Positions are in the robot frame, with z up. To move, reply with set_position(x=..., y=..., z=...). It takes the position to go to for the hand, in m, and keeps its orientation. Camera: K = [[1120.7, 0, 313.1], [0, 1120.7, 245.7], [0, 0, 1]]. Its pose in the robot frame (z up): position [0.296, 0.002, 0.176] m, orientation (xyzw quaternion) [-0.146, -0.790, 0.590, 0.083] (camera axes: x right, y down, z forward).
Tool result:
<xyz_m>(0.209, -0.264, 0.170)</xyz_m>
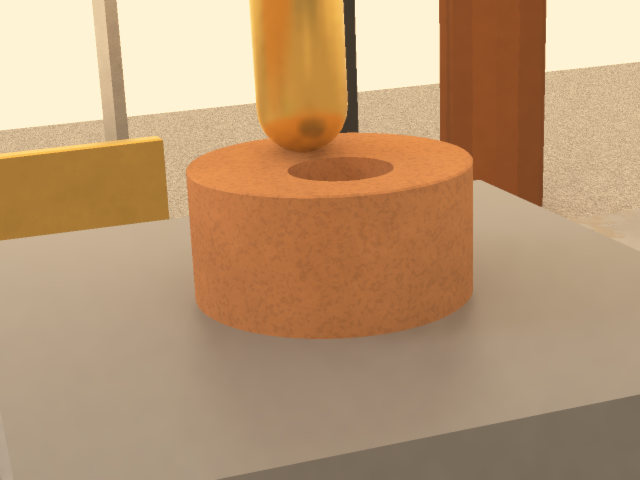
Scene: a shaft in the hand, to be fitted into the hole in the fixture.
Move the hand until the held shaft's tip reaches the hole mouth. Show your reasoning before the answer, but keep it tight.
Now at (0.209, -0.264, 0.170)
Move by (-0.001, 0.023, 0.000)
x: 0.209 - 0.001 = 0.208
y: -0.264 + 0.023 = -0.241
z: 0.170 + 0.000 = 0.170
So: set_position(x=0.208, y=-0.241, z=0.170)
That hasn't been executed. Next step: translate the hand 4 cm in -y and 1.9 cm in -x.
set_position(x=0.190, y=-0.304, z=0.170)
